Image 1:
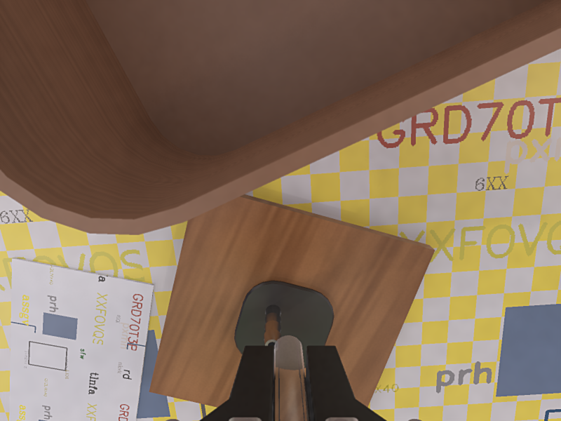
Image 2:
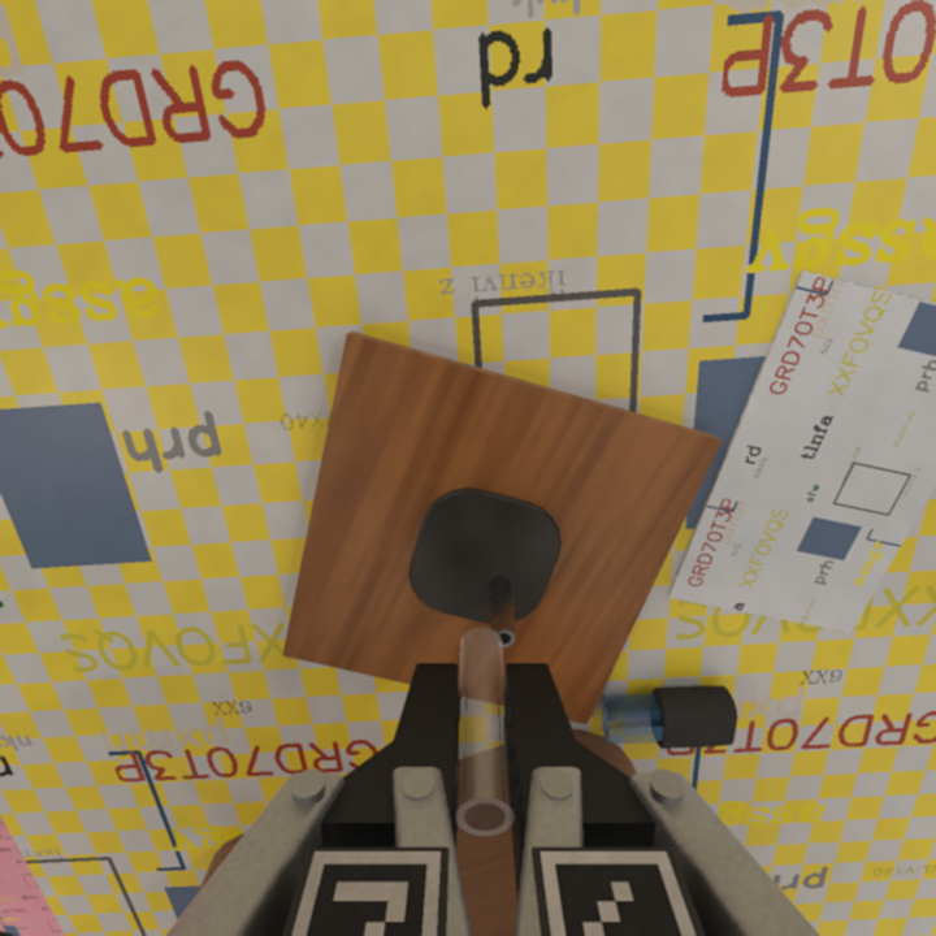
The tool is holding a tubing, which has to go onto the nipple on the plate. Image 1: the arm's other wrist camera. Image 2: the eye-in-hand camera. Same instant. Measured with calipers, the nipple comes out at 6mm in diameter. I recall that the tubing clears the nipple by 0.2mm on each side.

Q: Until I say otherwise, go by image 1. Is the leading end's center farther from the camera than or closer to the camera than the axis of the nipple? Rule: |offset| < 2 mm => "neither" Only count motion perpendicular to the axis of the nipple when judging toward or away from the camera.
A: neither

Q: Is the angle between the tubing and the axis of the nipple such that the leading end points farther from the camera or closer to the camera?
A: Farther

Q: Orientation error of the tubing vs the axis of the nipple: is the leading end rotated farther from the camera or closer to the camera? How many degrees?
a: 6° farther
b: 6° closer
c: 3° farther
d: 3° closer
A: c

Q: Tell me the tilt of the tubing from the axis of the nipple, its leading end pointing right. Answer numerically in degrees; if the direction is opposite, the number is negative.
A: 0
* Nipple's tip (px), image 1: (272, 345)
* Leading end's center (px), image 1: (288, 347)
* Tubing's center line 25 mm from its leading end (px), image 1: (291, 405)
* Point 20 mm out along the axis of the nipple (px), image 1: (270, 391)
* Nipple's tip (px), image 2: (504, 638)
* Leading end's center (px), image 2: (481, 642)
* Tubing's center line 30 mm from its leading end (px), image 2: (483, 767)
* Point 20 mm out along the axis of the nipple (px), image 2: (510, 709)
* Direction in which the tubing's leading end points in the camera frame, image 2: [0.01, -0.39, 0.92]
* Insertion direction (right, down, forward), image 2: [0.00, -0.35, 0.94]
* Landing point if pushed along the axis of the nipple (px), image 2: (481, 639)
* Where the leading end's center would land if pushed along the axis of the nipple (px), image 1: (288, 345)

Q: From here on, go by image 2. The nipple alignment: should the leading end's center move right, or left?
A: Right

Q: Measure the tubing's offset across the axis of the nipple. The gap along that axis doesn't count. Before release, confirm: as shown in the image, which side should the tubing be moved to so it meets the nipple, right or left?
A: Right
